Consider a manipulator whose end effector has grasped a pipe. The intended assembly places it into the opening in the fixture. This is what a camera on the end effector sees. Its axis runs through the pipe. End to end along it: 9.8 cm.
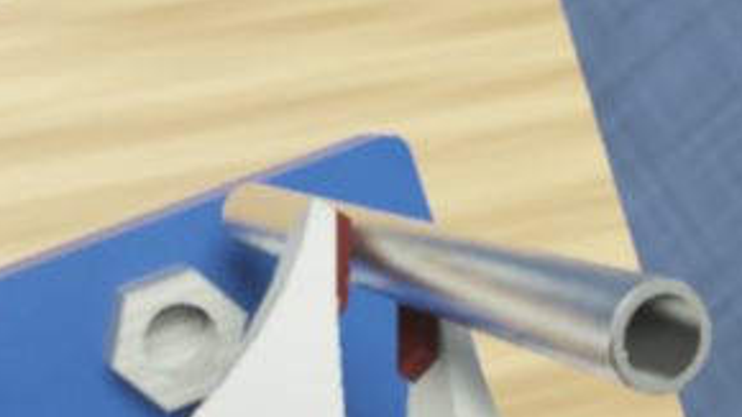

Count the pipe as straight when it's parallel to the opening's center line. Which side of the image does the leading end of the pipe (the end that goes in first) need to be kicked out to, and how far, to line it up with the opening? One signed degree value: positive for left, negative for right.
-2°
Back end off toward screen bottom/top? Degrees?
Toward screen bottom, 2°
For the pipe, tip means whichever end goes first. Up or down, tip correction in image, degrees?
Down 2°
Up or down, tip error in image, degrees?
Up 2°
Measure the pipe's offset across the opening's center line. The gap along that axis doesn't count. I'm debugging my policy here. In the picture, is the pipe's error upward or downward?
Upward
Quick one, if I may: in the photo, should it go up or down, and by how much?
Down, 17 mm
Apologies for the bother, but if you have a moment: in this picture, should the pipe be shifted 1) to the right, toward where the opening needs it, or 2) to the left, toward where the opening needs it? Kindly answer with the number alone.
2
